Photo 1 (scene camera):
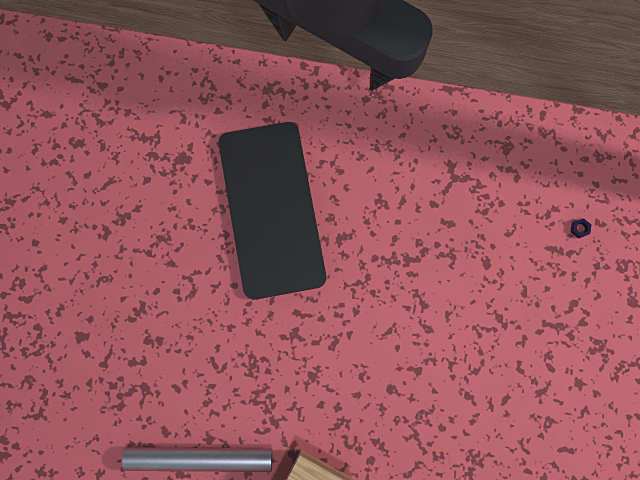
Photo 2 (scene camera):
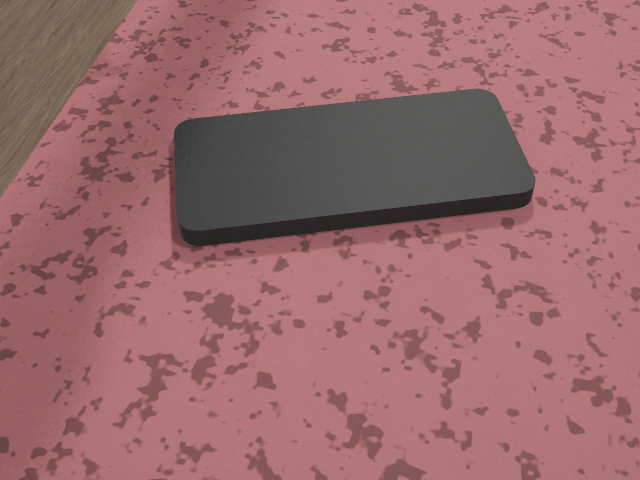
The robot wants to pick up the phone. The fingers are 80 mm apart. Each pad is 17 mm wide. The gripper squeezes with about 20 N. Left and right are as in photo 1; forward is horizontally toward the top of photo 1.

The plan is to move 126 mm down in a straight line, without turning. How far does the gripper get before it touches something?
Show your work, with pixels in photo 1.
Path of the gripper's tip: (332, 57) to (330, 112)
Height above the table: 118 mm to -8 mm
After 119 mm, a finger hits the table at (371, 123).
Answer: About 119 mm
